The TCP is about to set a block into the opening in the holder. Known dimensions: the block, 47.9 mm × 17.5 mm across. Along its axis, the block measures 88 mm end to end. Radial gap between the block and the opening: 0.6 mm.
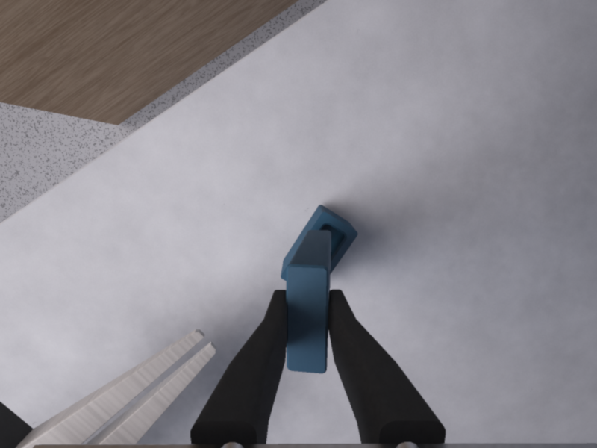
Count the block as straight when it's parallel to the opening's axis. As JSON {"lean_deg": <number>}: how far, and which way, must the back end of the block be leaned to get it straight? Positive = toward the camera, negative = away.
{"lean_deg": -6}
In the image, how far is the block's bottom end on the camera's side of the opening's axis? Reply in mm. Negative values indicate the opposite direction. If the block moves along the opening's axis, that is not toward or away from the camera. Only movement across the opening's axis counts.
-1
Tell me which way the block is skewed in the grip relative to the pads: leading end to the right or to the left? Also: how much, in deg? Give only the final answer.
Right, 7 deg
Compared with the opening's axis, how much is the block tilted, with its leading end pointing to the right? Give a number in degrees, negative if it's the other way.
6
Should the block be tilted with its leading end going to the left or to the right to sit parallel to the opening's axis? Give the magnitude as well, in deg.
Left, 6 deg
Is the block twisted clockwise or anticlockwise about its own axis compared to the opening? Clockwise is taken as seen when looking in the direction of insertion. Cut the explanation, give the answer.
Anticlockwise
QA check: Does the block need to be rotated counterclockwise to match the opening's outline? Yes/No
No
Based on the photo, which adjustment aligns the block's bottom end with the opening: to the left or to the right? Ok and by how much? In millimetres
Right, 1 mm
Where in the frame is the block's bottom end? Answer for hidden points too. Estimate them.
(318, 262)
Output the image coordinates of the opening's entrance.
(318, 255)
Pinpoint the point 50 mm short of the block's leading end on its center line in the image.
(313, 287)
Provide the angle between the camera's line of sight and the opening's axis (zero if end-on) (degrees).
20 deg
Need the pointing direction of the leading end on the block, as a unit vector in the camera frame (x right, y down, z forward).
[0.13, -0.13, 0.98]
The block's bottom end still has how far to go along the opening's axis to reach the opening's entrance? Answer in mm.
10 mm
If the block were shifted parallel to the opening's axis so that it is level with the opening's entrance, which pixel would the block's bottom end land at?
(317, 257)
